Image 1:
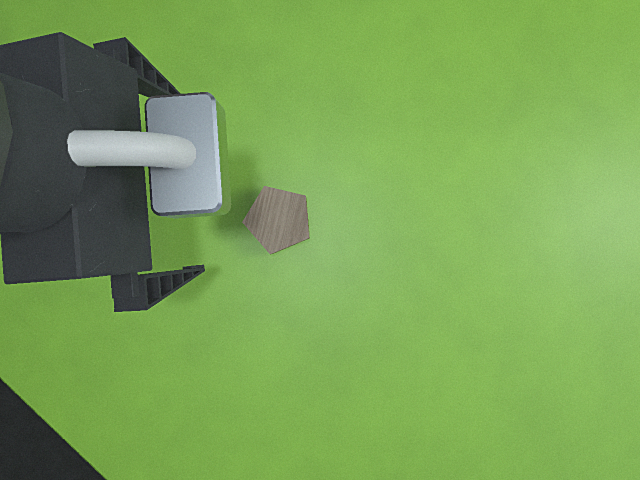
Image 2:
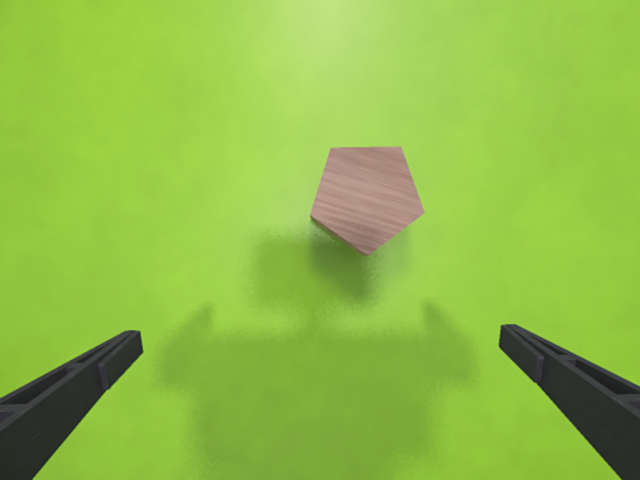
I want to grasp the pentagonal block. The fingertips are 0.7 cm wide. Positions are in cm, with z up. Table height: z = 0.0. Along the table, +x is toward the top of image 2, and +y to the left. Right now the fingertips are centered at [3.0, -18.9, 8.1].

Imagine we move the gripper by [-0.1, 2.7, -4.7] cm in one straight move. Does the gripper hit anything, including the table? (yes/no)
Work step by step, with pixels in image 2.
Path of the gripper's tip: [320, 338] to [258, 312]
Height above the table: 8.1 cm to 3.5 cm
Nothing is in the way.
Answer: no

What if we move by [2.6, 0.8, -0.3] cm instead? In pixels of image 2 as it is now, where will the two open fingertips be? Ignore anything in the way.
[121, 251] and [463, 245]

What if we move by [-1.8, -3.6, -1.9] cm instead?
[275, 380] and [573, 375]

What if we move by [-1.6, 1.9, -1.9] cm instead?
[116, 372] and [413, 368]

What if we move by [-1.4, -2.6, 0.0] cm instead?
[233, 389] and [590, 383]
